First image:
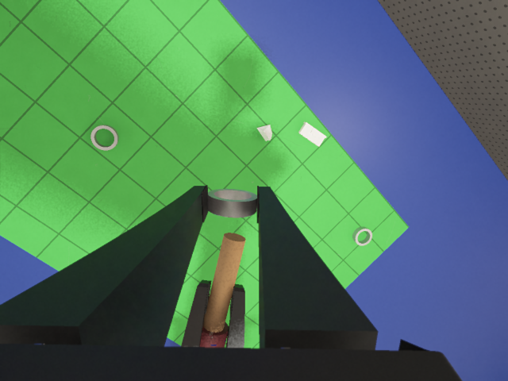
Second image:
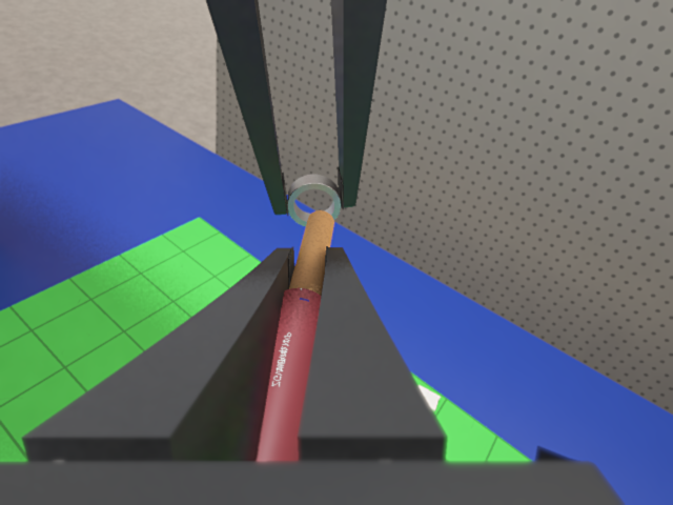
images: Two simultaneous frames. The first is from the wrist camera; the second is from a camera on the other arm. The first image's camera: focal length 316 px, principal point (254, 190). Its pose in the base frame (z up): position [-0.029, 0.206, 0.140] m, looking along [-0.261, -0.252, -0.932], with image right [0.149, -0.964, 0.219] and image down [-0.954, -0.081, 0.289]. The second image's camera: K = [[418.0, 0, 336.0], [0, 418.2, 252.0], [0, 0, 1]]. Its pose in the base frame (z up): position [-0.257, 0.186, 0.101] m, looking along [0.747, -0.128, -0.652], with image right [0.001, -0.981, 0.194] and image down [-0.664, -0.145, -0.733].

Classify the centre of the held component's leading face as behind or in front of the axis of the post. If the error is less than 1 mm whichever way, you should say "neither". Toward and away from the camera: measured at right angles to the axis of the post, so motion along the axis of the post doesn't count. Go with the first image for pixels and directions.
neither
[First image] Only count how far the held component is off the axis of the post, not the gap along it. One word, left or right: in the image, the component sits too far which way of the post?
left
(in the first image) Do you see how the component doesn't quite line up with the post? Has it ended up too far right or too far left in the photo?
It's ended up too far left.
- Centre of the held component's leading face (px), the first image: (231, 209)
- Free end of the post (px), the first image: (234, 237)
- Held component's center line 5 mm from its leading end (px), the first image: (232, 201)
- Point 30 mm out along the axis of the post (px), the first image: (247, 185)
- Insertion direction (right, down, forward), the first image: [-0.24, 0.95, 0.18]
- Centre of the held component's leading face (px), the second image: (314, 206)
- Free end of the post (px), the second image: (320, 222)
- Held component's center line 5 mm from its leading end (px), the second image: (314, 201)
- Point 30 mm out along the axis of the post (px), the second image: (327, 190)
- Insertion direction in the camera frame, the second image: [-0.09, 0.61, -0.79]
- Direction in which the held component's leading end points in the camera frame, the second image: [0.06, 0.64, -0.77]
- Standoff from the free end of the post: 14.7 mm
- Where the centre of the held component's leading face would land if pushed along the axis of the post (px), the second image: (310, 222)
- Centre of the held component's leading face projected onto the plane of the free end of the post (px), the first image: (225, 234)
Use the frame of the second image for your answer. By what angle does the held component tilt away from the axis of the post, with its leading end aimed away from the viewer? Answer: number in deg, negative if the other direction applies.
0
